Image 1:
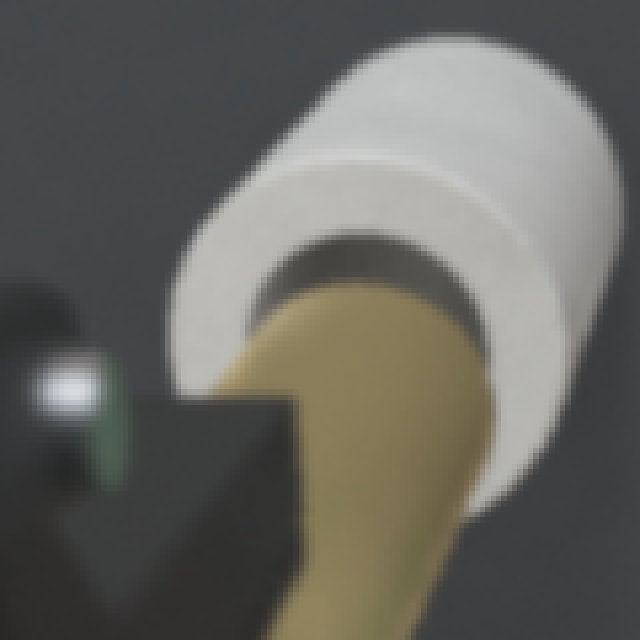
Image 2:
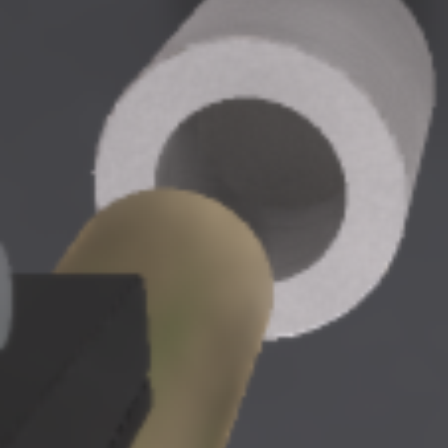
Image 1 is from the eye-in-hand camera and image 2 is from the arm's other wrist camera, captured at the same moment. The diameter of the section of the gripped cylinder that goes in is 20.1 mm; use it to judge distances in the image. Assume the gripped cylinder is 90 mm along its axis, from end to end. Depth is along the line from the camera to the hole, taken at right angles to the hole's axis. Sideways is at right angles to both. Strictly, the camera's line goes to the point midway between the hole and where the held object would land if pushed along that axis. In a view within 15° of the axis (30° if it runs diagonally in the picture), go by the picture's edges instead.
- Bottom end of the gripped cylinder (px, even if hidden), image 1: (370, 404)
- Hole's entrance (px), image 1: (367, 351)
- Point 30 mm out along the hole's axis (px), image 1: (299, 463)
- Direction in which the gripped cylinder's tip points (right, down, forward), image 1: [0.02, -0.36, 0.93]
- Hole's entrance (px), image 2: (250, 192)
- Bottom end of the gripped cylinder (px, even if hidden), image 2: (173, 282)
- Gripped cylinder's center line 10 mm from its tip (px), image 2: (157, 314)
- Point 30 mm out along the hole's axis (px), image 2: (208, 273)
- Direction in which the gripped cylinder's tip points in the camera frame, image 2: [-0.02, -0.36, 0.93]
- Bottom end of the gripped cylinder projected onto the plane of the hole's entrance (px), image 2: (210, 216)
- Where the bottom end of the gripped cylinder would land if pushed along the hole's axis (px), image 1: (418, 320)
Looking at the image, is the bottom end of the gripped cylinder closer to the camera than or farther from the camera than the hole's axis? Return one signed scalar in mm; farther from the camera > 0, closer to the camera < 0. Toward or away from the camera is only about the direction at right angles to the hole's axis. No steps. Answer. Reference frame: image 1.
-4.7
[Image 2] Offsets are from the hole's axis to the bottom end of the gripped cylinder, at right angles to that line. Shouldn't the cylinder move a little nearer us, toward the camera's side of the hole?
Yes
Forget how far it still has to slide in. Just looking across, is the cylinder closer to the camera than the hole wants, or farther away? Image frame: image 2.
farther away
